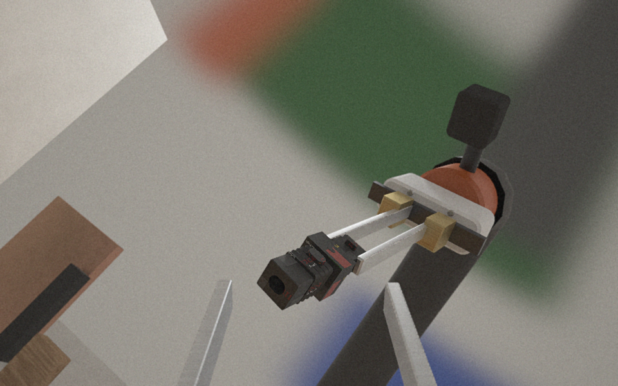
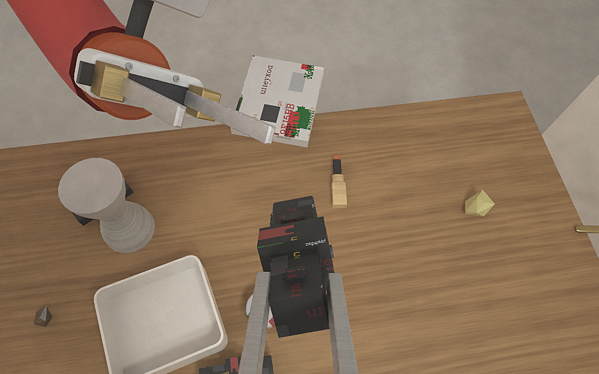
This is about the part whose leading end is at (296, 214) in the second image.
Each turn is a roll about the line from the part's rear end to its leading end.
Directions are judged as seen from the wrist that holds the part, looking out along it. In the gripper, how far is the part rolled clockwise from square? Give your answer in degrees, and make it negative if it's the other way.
-12
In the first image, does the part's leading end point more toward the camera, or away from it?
Toward
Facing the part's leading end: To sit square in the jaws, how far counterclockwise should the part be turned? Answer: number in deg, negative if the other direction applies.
12
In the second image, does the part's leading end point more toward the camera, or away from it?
Away
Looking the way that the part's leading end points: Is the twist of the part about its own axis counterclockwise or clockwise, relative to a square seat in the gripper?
Counterclockwise
